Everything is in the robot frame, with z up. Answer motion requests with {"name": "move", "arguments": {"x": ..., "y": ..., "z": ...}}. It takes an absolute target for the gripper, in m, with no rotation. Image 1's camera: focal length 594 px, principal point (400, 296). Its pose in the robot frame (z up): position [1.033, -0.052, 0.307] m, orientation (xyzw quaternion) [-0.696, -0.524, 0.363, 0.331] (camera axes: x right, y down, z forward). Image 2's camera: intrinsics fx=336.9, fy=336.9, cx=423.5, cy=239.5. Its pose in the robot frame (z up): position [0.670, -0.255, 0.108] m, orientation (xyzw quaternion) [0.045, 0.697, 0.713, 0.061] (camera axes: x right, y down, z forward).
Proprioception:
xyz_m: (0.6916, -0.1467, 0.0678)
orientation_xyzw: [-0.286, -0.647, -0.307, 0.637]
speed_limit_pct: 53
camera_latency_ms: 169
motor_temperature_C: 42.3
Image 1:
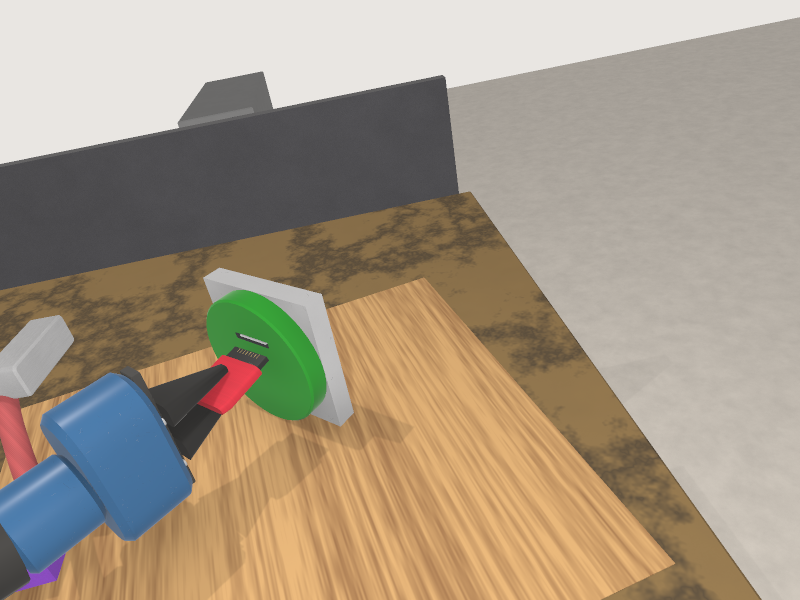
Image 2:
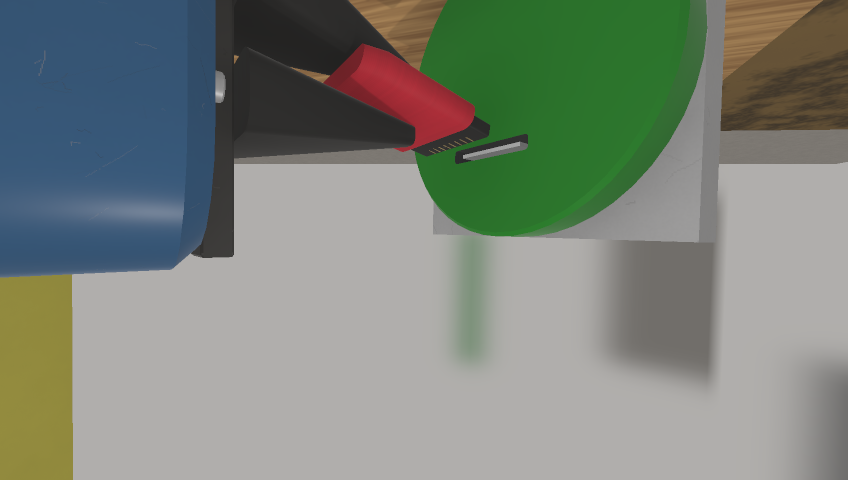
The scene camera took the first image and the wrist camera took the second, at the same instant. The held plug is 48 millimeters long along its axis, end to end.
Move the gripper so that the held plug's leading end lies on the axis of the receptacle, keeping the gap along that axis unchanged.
{"name": "move", "arguments": {"x": 0.6857, "y": -0.1523, "z": 0.0708}}
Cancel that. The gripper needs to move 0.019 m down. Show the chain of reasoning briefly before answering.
Now at (0.6916, -0.1467, 0.0678)
Move by (0.0000, 0.0000, -0.0190)
x: 0.6916 + 0.0000 = 0.6916
y: -0.1467 + 0.0000 = -0.1467
z: 0.0678 - 0.0190 = 0.0488
So: {"name": "move", "arguments": {"x": 0.6916, "y": -0.1467, "z": 0.0488}}
